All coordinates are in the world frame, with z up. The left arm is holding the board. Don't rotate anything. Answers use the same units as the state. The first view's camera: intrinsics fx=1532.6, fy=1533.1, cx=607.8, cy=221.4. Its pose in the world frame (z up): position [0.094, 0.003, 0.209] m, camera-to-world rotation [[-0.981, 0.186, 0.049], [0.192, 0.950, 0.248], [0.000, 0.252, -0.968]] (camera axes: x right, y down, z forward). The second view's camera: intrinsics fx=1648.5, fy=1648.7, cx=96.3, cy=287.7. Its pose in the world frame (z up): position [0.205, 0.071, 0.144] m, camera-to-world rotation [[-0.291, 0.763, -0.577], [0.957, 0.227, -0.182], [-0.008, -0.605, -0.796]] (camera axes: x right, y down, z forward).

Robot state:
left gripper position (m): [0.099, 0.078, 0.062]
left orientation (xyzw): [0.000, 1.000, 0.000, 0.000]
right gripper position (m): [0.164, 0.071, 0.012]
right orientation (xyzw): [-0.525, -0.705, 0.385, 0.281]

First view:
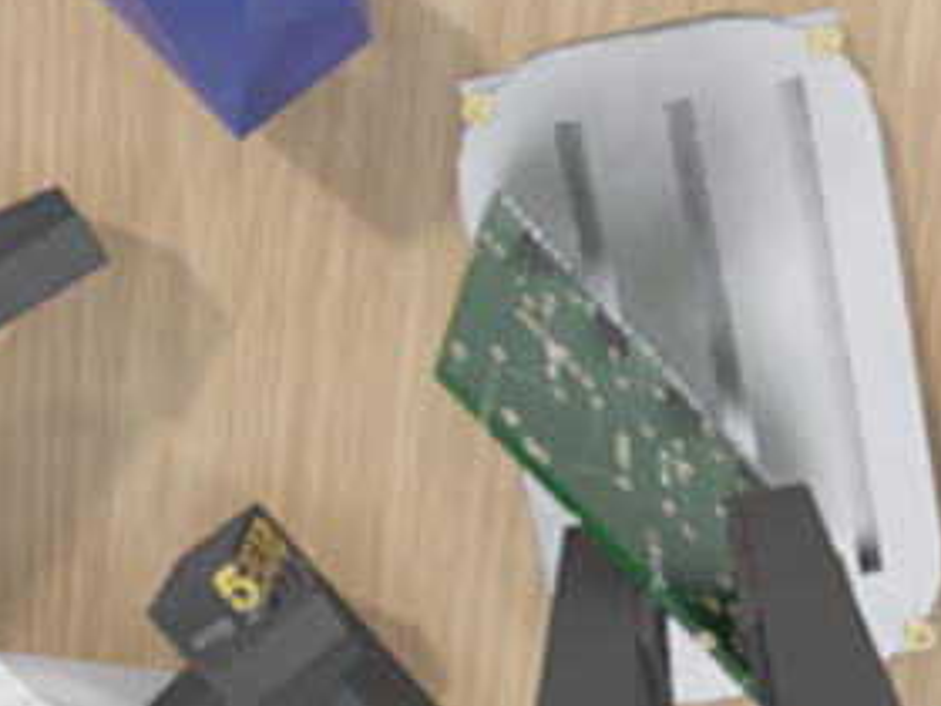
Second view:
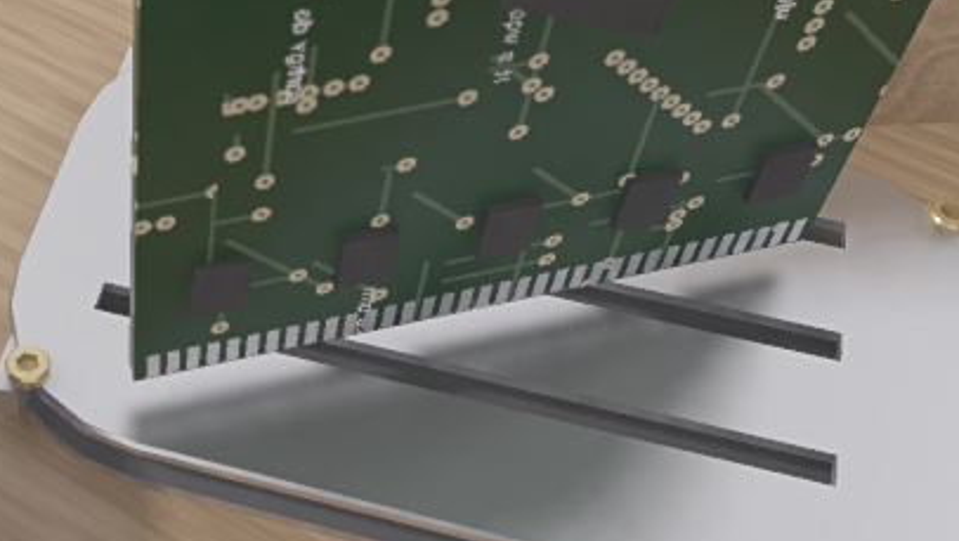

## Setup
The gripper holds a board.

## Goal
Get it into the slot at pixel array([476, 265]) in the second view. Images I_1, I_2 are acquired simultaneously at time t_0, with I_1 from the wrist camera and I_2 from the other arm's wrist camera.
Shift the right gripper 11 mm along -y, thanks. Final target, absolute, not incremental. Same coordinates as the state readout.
[0.164, 0.060, 0.012]
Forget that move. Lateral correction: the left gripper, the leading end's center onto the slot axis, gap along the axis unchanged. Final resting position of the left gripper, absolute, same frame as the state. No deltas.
[0.091, 0.077, 0.062]
